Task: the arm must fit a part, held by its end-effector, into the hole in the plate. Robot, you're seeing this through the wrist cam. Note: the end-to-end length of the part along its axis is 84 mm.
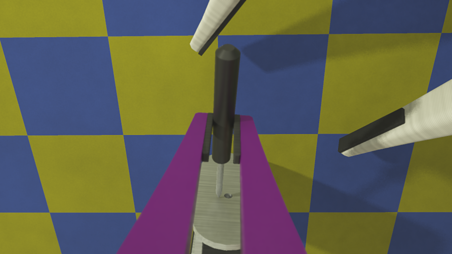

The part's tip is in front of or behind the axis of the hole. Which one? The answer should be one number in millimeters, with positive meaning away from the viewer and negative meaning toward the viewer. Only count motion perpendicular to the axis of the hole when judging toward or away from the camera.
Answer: -2.2

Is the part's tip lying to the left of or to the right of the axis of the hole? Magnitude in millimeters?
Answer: left, 4.5 mm

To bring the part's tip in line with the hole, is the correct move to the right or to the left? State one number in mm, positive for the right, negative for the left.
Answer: 4.5

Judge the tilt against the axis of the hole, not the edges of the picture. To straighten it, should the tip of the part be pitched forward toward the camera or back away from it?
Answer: The tip should be pitched forward toward the camera.

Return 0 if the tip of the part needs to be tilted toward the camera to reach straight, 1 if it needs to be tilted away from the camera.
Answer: 0
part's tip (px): [218, 197]
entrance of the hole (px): [228, 195]
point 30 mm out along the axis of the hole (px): [233, 140]
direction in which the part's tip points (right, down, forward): [-0.05, 0.69, 0.72]

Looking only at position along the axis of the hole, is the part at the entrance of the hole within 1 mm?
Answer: yes
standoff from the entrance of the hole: 0.2 mm
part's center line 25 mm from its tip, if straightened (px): [222, 151]
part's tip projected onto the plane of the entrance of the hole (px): [218, 197]
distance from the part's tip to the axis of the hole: 5.1 mm
